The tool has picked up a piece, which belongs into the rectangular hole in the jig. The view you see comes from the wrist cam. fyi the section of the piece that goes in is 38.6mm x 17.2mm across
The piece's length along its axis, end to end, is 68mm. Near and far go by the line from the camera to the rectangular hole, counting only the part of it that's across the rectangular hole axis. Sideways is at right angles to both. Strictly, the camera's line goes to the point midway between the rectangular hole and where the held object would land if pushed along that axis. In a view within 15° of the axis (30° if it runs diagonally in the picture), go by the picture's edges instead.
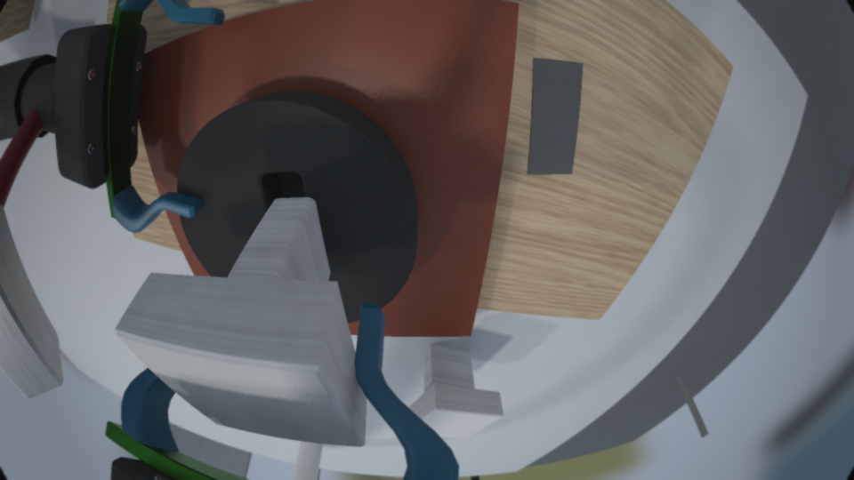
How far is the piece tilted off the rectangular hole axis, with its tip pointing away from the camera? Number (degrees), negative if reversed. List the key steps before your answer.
Tip at [302, 240]
50 mm back along its center line: [262, 350]
If it were straight, that would be at [254, 344]
The difference has a component of 1.5 px farther from the camera
At about 1.6 px/mm, that's 1.5 / 1.6 = 0.9 mm
Its back end leans asin(0.9 / 50) = 1° that way, so its tip points closer to the camera
So: -1

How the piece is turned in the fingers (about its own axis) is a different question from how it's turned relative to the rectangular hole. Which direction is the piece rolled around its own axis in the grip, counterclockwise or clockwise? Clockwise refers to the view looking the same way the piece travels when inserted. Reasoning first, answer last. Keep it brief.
Across its tip, its midline runs from [283, 240] to [323, 240]
Square in the fingers, that would run from [283, 241] to [323, 239]
So it's rolled about 2° clockwise
So: Clockwise

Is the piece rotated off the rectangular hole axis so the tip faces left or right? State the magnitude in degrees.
Left, 3°
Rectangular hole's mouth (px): [288, 217]
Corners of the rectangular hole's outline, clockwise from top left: [258, 174], [300, 172], [316, 255], [279, 254]
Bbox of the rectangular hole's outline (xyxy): [258, 172, 316, 255]
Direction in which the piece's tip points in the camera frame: [-0.05, -0.61, 0.79]
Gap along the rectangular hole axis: 11.2 mm
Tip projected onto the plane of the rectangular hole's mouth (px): [311, 225]
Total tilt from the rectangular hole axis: 3°
